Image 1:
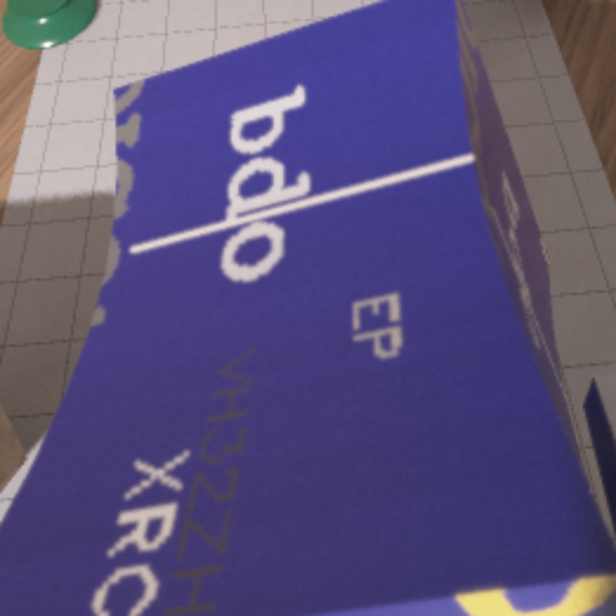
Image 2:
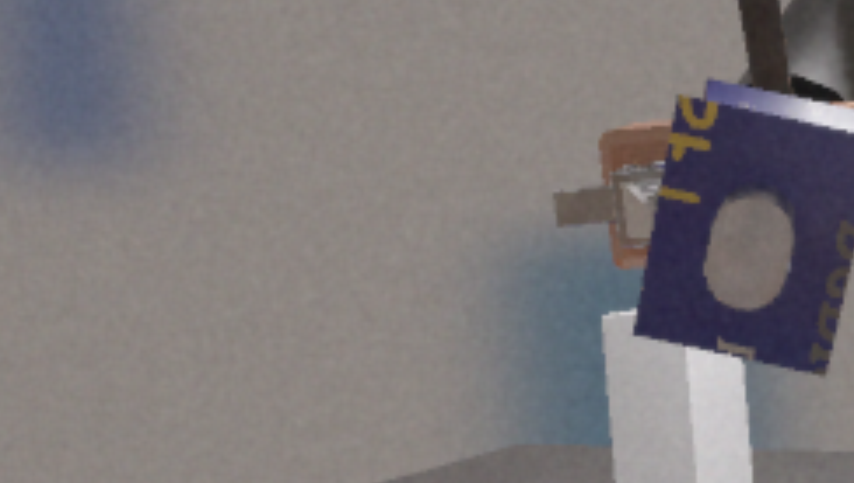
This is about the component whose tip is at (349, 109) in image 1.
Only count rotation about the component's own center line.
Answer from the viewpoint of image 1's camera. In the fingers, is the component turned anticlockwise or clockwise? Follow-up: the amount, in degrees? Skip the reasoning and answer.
anticlockwise, 18°
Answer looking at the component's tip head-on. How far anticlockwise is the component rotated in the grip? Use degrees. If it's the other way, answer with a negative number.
-18
